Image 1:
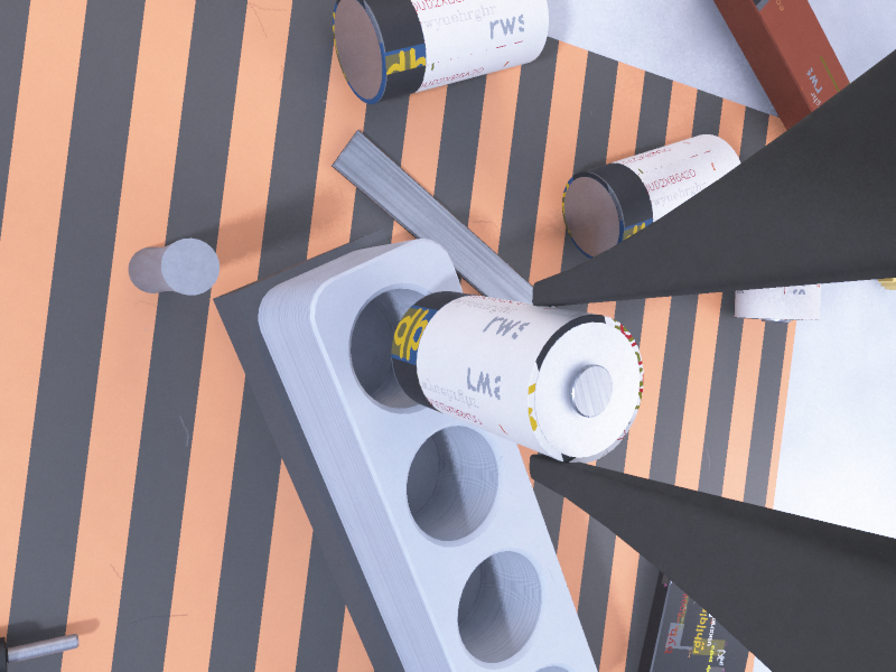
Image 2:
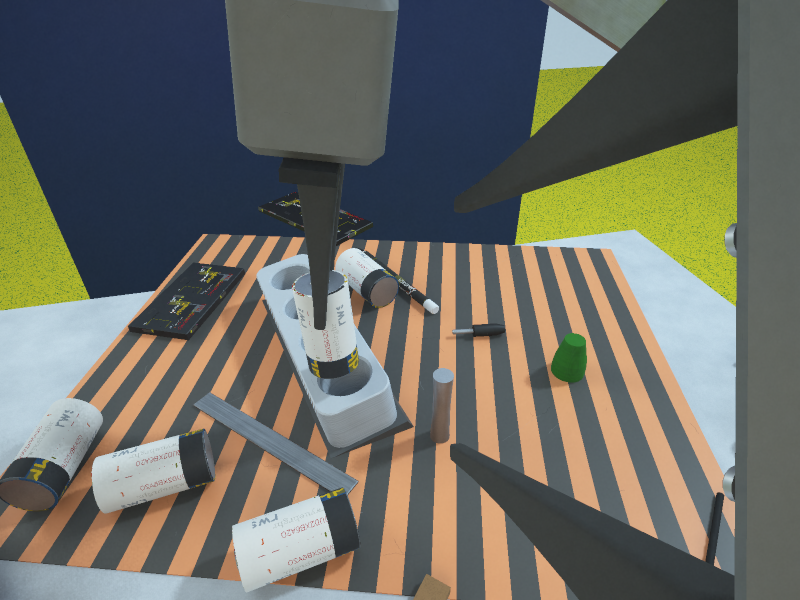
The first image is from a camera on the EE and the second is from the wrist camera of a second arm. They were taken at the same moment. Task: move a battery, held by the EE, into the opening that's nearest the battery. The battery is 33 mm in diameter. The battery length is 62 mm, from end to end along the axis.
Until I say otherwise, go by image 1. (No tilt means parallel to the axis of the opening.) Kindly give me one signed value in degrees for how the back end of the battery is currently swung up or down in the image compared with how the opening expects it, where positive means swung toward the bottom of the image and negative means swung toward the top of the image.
+8°
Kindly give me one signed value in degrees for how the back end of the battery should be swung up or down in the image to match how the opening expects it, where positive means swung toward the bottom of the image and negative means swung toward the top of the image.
-8°
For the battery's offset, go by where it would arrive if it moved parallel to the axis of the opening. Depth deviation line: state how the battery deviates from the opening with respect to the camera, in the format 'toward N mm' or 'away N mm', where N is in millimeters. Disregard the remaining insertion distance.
away 4.6 mm
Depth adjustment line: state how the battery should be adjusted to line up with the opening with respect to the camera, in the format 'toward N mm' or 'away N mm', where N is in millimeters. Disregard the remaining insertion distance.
toward 4.6 mm
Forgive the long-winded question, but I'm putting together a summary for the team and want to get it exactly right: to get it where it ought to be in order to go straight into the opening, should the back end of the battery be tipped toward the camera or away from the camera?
Away
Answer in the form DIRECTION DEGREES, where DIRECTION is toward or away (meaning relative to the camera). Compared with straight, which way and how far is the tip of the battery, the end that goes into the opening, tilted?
away 4
